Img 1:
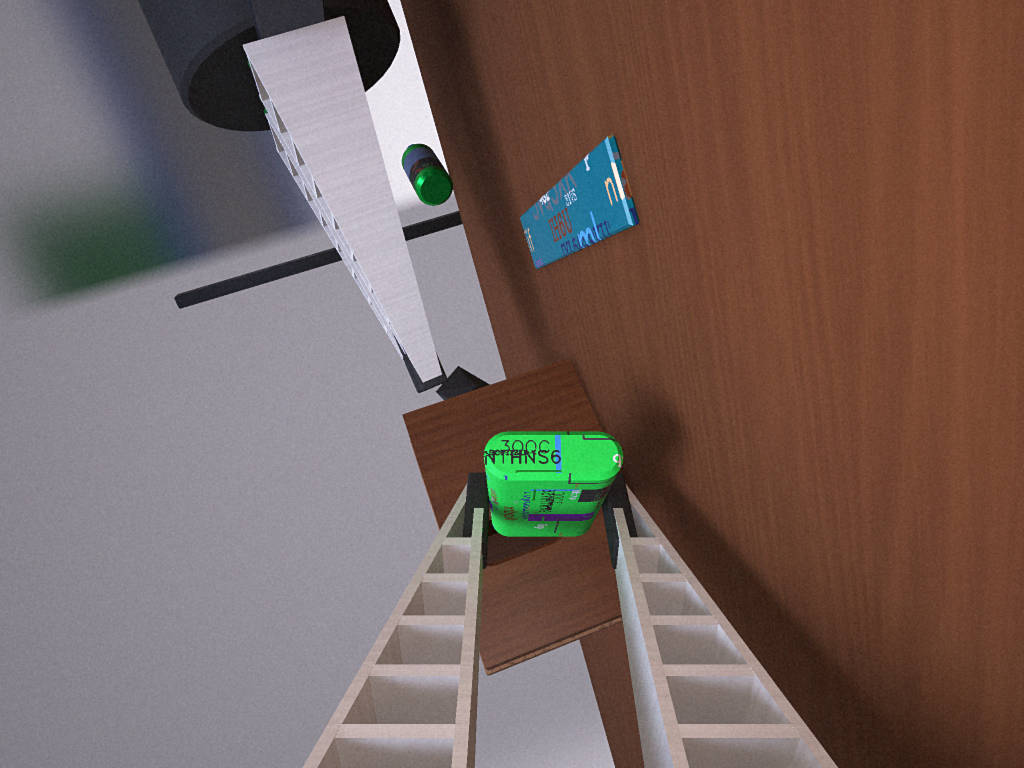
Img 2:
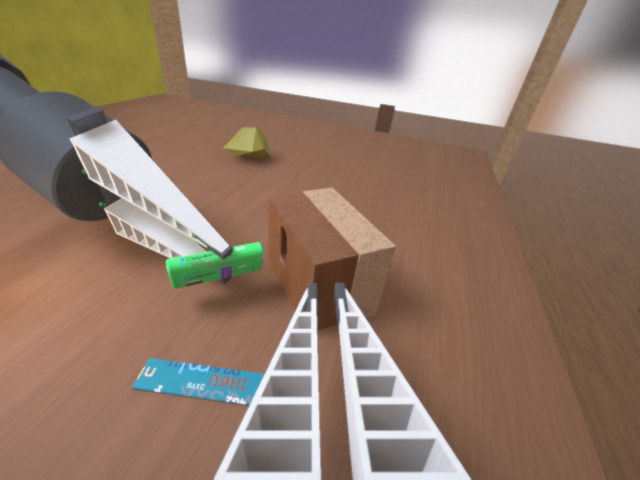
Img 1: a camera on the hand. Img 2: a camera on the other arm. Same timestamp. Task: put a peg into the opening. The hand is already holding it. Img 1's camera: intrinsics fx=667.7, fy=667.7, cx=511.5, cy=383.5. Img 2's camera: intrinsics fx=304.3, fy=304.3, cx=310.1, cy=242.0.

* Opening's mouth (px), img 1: (517, 531)
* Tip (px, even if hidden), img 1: (541, 518)
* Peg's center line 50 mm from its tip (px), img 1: (551, 468)
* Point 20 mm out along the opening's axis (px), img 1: (518, 516)
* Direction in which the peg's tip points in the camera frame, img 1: [0.00, 0.41, 0.91]
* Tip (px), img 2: (260, 256)
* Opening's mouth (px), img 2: (283, 246)
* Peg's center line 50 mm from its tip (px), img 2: (186, 271)
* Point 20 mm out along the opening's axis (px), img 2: (255, 252)
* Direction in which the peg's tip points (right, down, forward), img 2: [0.91, -0.18, 0.38]
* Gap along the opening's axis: 15.9 mm
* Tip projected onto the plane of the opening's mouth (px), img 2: (281, 252)
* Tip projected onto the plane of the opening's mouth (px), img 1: (539, 530)
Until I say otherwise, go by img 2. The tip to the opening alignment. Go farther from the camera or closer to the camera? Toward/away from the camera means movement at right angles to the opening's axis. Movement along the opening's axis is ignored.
Closer
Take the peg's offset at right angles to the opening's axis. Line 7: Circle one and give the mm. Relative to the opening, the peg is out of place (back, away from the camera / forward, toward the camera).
Back, away from the camera, 5.7 mm
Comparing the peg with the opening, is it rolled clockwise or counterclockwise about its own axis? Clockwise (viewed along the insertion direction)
Clockwise
